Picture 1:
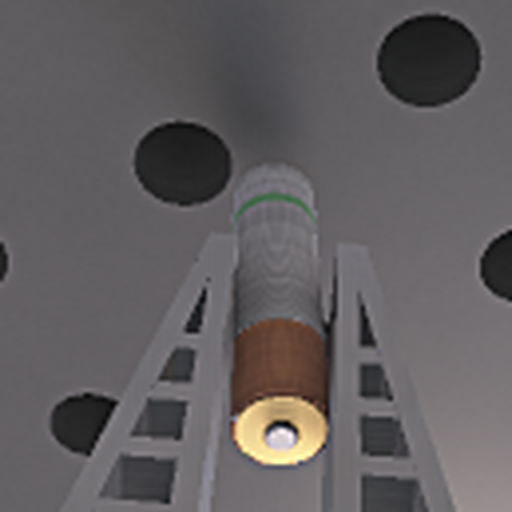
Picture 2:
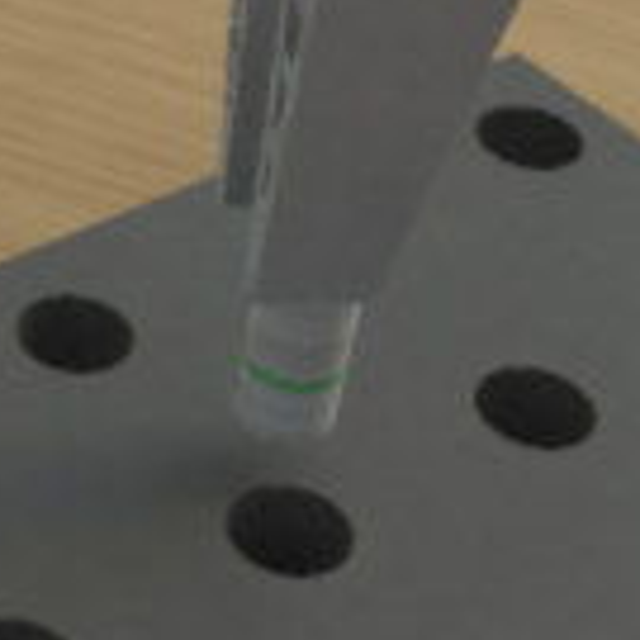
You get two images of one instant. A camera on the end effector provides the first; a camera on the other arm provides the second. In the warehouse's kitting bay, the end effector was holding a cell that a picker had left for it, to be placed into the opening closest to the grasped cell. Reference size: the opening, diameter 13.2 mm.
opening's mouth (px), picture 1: (183, 164)
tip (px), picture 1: (273, 196)
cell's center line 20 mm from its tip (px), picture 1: (276, 289)
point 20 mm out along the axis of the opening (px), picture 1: (169, 252)
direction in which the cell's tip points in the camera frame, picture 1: [-0.04, -0.57, 0.82]
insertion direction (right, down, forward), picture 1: [0.00, -0.56, 0.83]
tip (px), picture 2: (282, 414)
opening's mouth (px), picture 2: (289, 530)
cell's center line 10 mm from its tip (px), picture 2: (298, 339)
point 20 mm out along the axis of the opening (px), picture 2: (325, 385)
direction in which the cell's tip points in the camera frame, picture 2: [-0.05, 0.76, 0.65]
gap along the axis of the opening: 5 mm
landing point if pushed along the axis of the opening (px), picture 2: (275, 447)
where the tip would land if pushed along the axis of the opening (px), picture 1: (274, 177)
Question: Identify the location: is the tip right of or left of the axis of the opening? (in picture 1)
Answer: right
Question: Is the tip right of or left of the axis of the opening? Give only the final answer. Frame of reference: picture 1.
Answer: right
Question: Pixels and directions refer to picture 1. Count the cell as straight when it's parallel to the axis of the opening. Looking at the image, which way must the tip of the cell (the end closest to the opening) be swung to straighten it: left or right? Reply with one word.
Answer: right
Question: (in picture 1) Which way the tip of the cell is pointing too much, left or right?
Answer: It points too much to the left.
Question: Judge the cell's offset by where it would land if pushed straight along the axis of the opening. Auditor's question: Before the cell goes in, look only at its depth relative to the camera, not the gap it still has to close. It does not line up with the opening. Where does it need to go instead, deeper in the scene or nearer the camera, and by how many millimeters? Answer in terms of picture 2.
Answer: Nearer the camera, 12 mm
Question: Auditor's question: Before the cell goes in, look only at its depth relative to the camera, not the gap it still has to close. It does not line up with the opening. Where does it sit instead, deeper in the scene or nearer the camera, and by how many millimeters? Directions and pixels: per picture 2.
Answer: Deeper in the scene, 12 mm
